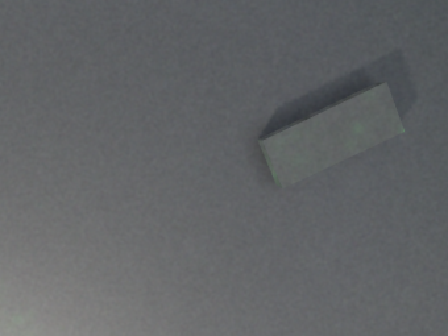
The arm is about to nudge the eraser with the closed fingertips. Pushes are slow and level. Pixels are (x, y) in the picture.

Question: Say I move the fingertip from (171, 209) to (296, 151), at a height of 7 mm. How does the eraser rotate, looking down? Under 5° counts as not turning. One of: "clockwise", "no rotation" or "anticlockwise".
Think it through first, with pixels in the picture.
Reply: In the picture, it goes mostly right.
The center of mass is at (329, 135).
The push's line passes through the center of mass.
Pushing right, through the center of mass, slides it with almost no turn.
Answer: no rotation
